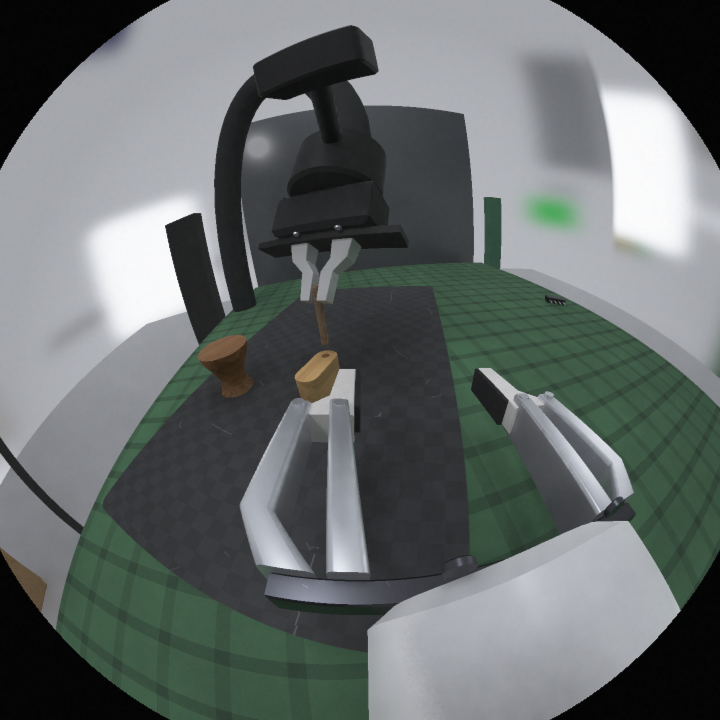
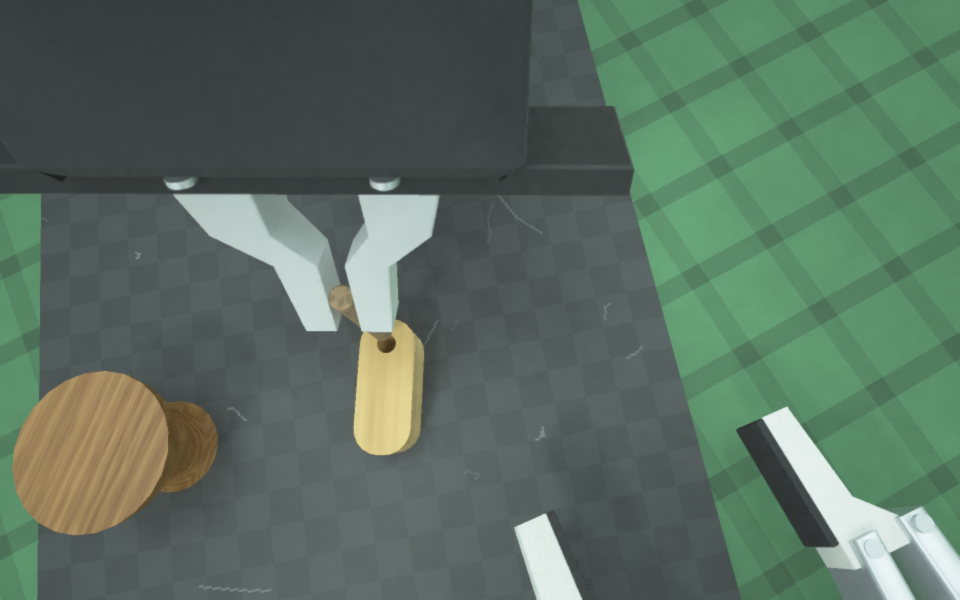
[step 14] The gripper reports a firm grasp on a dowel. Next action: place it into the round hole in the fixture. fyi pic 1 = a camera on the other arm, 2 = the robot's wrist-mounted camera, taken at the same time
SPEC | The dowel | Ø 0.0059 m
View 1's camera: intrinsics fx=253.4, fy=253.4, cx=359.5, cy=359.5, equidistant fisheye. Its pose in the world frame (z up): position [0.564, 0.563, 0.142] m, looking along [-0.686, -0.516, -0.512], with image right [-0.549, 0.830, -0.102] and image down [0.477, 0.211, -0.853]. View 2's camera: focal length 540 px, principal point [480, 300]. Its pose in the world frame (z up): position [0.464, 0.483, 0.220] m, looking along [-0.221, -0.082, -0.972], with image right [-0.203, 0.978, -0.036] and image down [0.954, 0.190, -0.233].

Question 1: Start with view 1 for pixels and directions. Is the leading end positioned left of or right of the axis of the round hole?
right
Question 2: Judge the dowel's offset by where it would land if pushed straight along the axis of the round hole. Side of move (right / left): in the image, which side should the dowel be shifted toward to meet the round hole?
Left
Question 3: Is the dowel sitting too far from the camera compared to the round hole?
Yes
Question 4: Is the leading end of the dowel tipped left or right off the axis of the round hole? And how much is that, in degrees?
0°
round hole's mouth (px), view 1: [325, 355]
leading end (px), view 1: [325, 343]
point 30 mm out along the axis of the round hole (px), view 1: [318, 319]
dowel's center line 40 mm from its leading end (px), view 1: [316, 292]
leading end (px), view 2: [382, 331]
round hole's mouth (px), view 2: [386, 343]
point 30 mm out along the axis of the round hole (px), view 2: [363, 326]
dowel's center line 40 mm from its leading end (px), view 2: [346, 301]
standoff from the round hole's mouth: 9.1 mm
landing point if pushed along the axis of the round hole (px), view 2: [388, 336]
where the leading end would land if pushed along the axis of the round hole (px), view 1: [327, 354]
